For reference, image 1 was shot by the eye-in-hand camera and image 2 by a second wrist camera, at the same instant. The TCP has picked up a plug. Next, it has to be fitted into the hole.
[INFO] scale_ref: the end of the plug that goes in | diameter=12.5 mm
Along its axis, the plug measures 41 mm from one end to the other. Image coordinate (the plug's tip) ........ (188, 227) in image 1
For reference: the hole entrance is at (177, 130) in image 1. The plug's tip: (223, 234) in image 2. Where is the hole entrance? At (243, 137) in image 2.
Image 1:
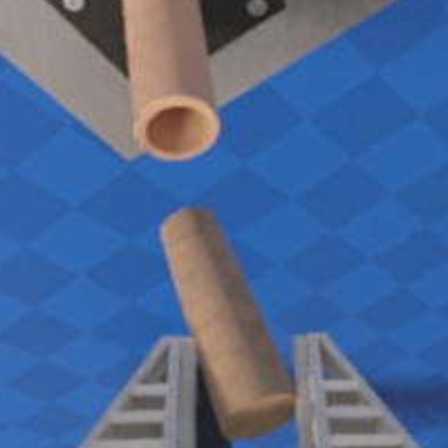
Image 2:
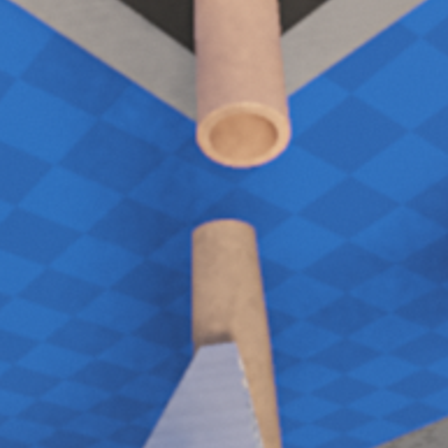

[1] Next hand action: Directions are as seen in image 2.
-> Tilt the plug's rear end 10° nearer to the camera, pivoting on its tip. Move the plug 4 mm to the right and 1 mm nearer to the camera. Then push it straight in.
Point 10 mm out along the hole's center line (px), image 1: (182, 166)
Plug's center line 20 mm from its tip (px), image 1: (221, 311)
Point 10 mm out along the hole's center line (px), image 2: (246, 179)
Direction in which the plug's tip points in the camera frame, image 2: [-0.07, -0.92, 0.38]
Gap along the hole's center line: 22 mm
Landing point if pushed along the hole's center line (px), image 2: (219, 140)
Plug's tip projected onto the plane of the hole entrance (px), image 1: (178, 146)
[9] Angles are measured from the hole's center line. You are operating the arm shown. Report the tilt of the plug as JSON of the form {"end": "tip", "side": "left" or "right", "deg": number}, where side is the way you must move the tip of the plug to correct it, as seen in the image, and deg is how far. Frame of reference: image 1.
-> {"end": "tip", "side": "right", "deg": 11}
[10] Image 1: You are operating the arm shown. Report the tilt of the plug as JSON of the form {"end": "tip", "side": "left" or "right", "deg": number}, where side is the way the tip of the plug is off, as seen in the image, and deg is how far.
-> {"end": "tip", "side": "left", "deg": 11}
